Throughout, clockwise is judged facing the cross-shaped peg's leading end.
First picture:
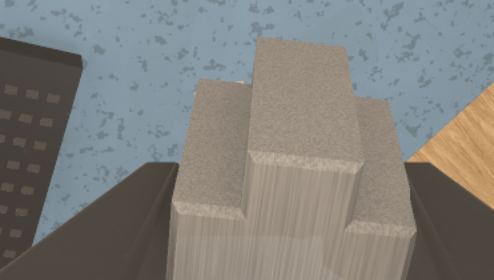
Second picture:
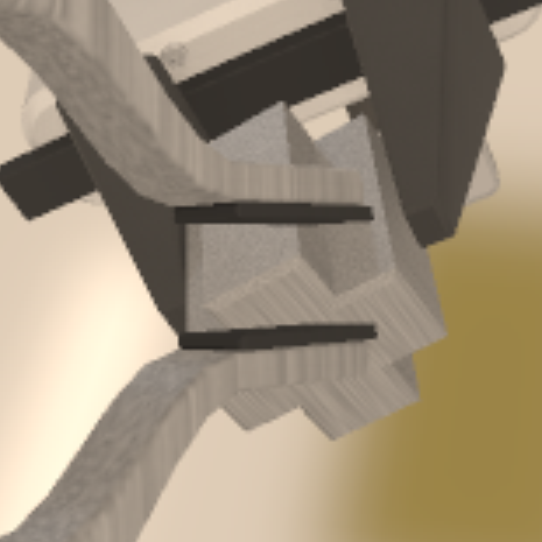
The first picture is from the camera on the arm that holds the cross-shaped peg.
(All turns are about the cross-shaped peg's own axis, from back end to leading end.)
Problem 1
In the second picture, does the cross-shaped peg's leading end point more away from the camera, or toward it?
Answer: toward
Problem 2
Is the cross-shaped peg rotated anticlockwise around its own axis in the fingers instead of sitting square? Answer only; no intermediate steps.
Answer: yes
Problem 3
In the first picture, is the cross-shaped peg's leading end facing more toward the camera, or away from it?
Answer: away
